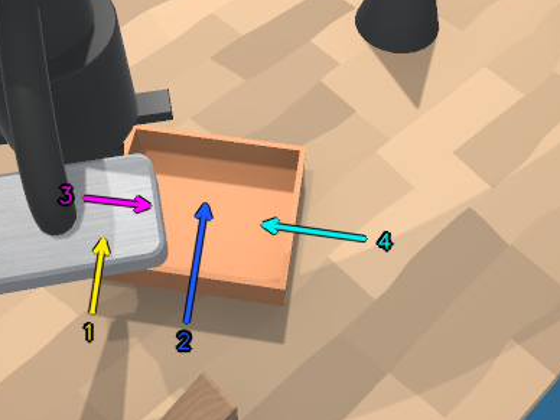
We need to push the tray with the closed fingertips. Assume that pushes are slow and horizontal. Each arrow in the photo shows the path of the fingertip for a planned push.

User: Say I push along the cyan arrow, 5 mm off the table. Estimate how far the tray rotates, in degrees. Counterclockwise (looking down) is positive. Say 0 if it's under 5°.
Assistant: 0
